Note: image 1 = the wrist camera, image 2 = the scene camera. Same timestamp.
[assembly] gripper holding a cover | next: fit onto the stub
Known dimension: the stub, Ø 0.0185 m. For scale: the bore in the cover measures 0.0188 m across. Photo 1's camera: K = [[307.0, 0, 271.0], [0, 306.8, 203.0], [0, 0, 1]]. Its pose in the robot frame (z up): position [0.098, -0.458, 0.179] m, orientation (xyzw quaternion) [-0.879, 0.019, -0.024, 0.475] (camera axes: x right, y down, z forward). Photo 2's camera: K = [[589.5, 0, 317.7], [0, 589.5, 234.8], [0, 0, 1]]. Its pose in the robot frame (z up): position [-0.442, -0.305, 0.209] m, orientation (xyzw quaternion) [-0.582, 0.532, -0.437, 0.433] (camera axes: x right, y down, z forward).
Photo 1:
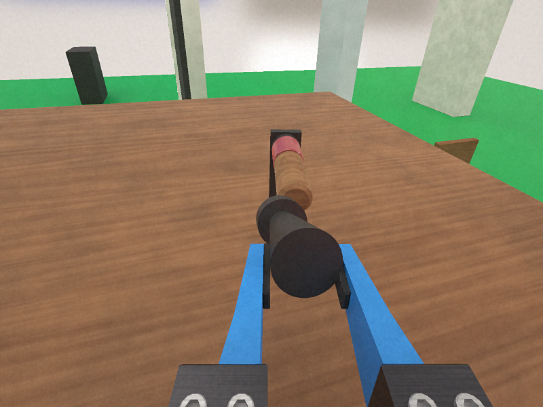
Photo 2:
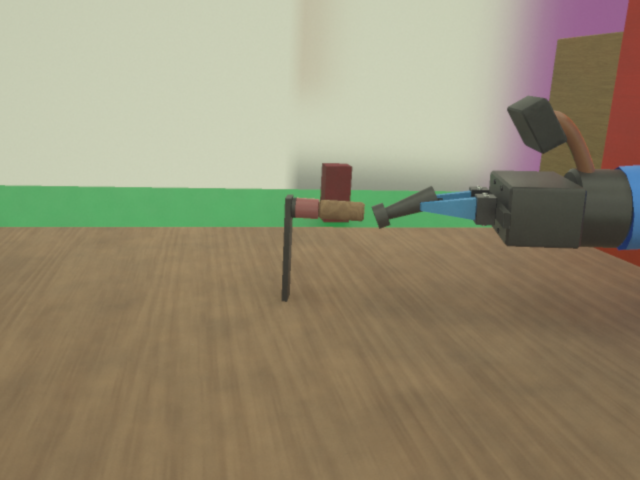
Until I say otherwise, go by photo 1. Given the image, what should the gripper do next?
Tilt the cover's rear end 8° left and 22° away from the camera, pivoting on its leading end. Shift the cover 9.1 mm right and 1.7 mm towards the camera. Then guide it straight on.
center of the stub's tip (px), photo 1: (295, 200)
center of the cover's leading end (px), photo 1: (279, 218)
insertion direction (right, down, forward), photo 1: [-0.03, -0.55, 0.84]
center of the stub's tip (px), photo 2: (364, 212)
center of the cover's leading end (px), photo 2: (375, 217)
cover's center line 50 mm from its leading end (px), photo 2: (425, 200)
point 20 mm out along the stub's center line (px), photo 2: (385, 213)
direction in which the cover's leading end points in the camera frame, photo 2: [-0.94, 0.33, 0.08]
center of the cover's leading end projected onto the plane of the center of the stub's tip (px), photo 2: (364, 217)
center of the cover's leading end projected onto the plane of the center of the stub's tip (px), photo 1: (278, 206)
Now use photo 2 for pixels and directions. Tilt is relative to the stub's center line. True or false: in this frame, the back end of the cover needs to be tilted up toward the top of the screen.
False
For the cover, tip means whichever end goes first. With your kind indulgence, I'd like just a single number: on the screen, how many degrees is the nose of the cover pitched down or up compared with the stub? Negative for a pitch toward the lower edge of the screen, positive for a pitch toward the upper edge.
-23°
